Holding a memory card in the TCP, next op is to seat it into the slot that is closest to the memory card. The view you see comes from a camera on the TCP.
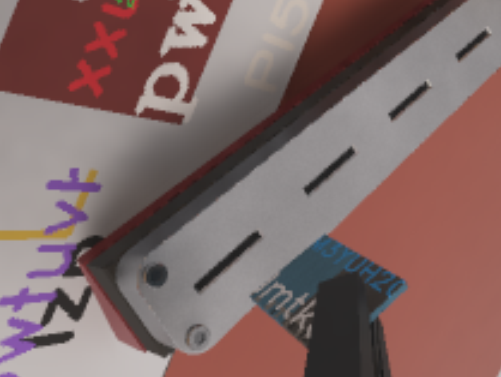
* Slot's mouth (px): [230, 260]
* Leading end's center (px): [289, 266]
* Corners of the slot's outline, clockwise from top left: [195, 285], [258, 230], [262, 236], [199, 292]
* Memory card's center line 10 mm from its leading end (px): [311, 281]
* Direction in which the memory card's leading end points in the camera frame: [-0.59, -0.14, 0.80]
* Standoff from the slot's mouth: 33 mm
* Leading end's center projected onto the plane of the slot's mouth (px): [230, 260]
